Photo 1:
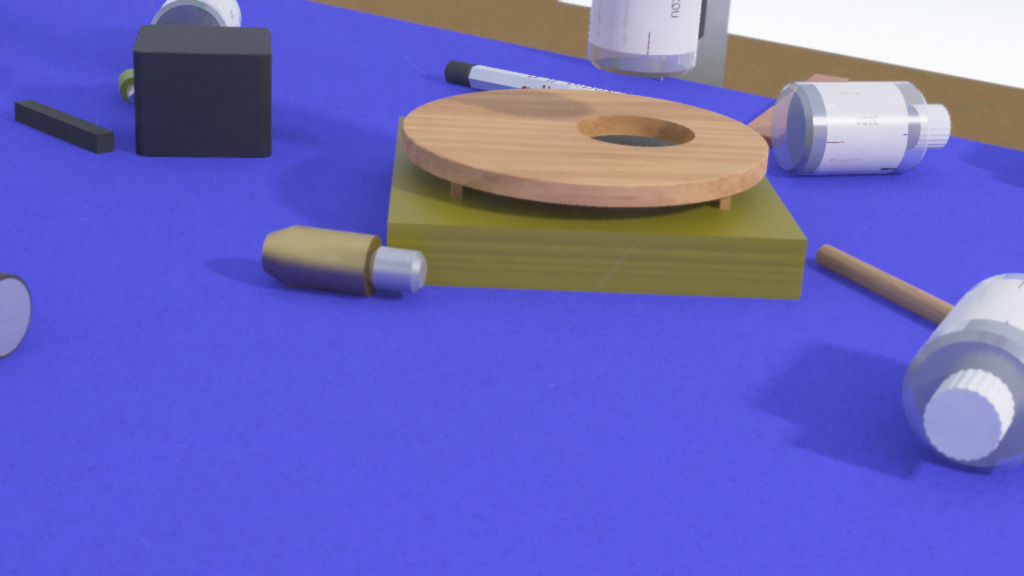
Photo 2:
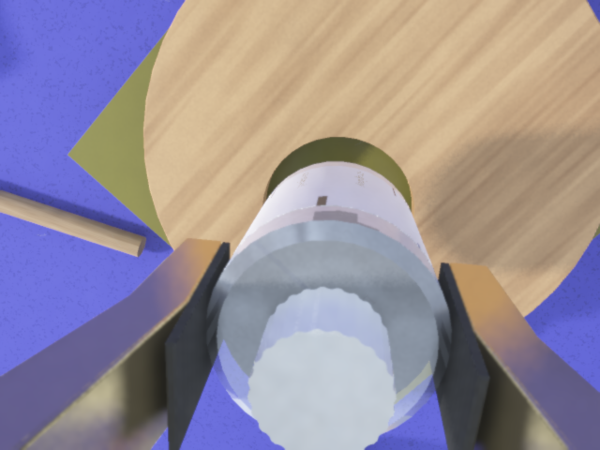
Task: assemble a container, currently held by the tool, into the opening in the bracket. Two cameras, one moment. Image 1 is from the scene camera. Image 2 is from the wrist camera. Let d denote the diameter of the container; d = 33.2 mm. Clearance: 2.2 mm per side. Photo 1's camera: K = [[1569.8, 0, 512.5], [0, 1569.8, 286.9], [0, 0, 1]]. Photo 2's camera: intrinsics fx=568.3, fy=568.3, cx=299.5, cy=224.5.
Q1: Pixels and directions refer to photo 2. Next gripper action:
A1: It's lined up and straight, so slide it straight in.
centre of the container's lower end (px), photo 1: [640, 66]
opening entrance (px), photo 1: [635, 130]
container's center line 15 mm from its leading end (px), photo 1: [644, 18]
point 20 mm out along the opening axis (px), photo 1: [640, 67]
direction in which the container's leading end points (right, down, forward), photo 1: [-0.06, 0.94, 0.35]
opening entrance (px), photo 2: [337, 212]
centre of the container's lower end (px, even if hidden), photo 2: [335, 236]
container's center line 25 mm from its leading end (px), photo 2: [331, 279]
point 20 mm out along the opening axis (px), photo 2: [335, 236]
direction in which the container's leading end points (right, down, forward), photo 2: [0.09, -0.27, 0.96]
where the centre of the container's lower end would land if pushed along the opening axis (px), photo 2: [337, 212]
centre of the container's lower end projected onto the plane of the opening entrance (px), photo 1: [635, 130]
